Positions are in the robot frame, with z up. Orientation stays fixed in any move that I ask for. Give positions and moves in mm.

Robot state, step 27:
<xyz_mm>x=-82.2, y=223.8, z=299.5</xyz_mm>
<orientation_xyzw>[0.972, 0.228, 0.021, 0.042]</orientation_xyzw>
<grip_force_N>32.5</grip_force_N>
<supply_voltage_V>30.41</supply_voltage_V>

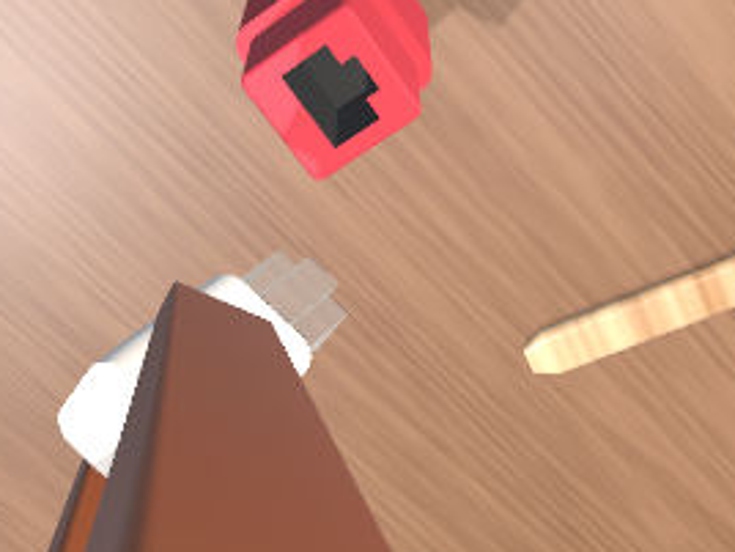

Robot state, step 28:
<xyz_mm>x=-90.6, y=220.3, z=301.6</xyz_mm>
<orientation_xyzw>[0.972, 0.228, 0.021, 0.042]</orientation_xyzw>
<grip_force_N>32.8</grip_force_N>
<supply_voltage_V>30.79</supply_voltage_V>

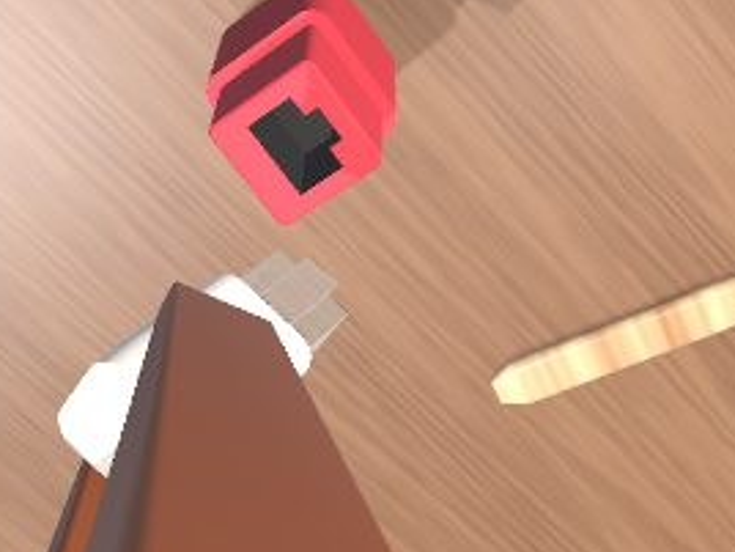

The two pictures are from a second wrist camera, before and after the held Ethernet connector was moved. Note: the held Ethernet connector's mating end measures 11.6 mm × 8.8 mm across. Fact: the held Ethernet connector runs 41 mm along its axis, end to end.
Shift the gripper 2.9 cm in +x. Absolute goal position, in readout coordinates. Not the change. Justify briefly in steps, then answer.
Now at x=-90.6, y=220.3, z=301.6
Move by x=29.0, y=0.0, z=0.0
x: -90.6 + 29.0 = -61.6
y: 220.3 + 0.0 = 220.3
z: 301.6 + 0.0 = 301.6
Answer: x=-61.6, y=220.3, z=301.6
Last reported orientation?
[0.972, 0.228, 0.021, 0.042]
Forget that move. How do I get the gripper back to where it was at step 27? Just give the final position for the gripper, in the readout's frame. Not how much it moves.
x=-82.2, y=223.8, z=299.5
